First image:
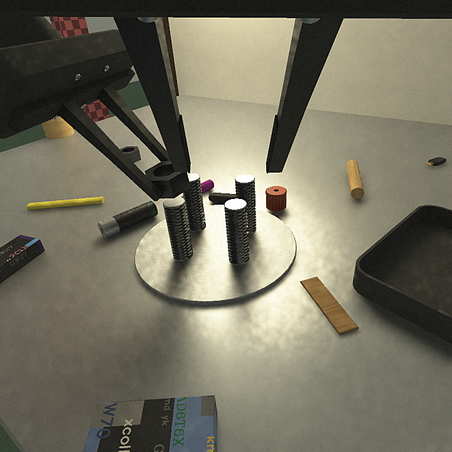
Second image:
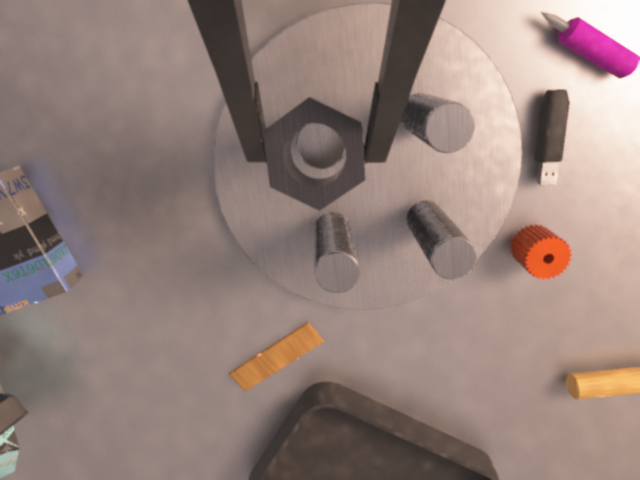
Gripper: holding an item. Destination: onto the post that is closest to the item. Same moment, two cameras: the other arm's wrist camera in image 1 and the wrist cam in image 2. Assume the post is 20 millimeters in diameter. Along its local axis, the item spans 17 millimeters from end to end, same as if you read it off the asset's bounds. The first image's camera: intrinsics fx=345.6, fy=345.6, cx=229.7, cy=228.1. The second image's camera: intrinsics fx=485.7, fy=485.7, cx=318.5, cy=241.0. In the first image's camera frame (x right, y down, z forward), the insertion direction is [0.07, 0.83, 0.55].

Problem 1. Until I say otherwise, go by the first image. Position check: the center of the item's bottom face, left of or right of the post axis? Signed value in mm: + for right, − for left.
-1
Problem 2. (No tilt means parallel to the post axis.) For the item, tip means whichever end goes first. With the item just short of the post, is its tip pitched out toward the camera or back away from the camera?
Back away from the camera
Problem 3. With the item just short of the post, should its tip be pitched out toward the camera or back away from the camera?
Out toward the camera
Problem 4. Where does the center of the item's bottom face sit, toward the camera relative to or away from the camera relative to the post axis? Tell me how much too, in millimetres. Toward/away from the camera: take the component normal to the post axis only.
1 mm toward
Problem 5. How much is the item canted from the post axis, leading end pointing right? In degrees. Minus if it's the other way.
6
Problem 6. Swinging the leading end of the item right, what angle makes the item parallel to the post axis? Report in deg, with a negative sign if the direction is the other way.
-6
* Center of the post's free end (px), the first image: (173, 201)
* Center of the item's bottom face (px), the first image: (170, 188)
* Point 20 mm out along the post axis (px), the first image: (170, 180)
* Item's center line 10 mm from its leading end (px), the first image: (167, 177)
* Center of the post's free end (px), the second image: (321, 144)
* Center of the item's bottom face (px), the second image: (319, 150)
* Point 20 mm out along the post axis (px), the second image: (322, 153)
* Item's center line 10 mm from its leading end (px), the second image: (316, 153)
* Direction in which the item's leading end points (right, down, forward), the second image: [0.09, -0.29, 0.95]
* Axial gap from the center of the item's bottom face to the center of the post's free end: 14 mm
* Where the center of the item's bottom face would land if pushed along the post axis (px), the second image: (318, 144)
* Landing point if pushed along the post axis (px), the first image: (173, 202)
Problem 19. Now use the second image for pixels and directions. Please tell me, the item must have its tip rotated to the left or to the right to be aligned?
To the left.
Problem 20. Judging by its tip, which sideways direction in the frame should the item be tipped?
Left
